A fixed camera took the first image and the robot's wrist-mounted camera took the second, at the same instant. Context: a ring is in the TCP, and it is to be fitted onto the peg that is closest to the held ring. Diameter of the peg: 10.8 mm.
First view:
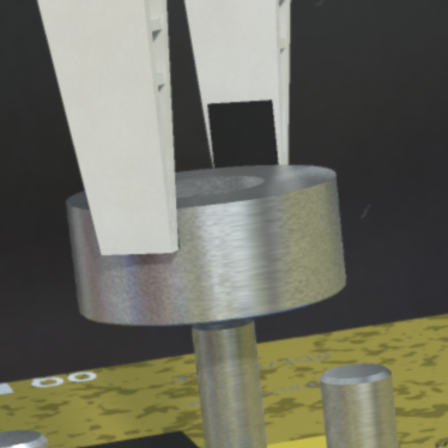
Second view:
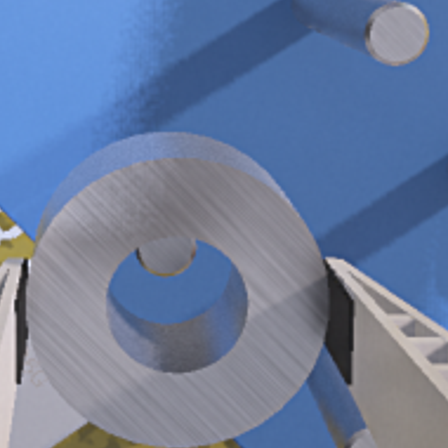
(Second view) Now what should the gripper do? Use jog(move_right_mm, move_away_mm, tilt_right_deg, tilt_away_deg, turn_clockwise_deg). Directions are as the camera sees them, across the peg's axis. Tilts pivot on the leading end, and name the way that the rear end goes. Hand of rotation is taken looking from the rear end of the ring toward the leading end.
jog(0.3, -1.2, 0, 0, 0)
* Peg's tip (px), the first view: (222, 319)
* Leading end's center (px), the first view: (212, 296)
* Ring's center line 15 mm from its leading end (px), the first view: (203, 209)
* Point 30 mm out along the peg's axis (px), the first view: (203, 145)
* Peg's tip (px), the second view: (165, 248)
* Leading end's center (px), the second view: (167, 263)
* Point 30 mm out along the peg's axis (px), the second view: (180, 315)
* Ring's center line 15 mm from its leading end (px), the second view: (174, 296)
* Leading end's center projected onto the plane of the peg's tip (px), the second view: (165, 255)
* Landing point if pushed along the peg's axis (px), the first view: (215, 319)
